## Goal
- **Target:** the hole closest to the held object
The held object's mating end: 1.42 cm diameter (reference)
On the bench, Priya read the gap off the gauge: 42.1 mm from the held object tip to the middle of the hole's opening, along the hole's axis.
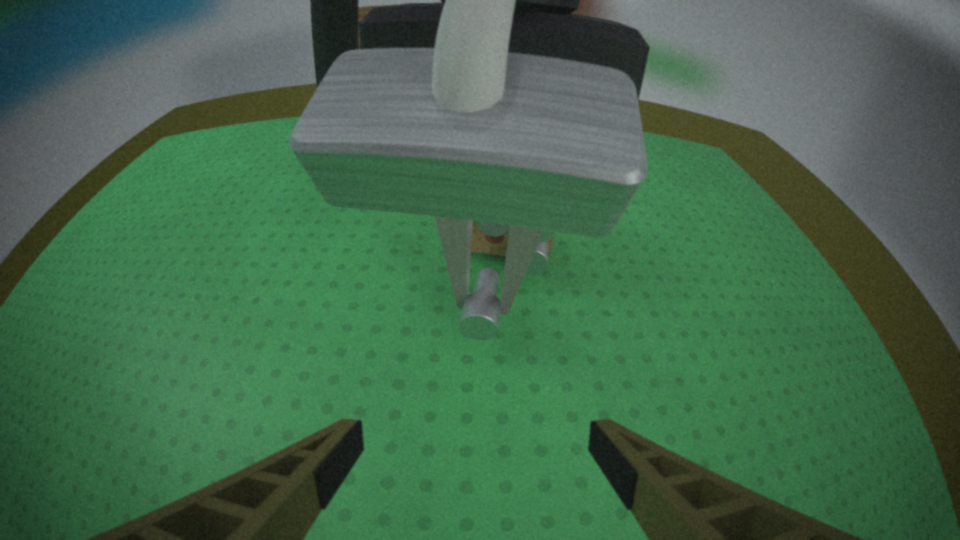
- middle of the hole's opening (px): (494, 236)
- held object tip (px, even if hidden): (488, 275)
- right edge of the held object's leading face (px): (497, 277)
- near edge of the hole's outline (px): (495, 228)
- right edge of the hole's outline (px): (504, 238)
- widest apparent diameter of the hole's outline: 20 px
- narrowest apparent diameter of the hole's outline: 16 px
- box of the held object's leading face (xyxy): [480, 268, 497, 281]
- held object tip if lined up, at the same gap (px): (486, 275)
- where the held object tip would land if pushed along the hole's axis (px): (496, 236)
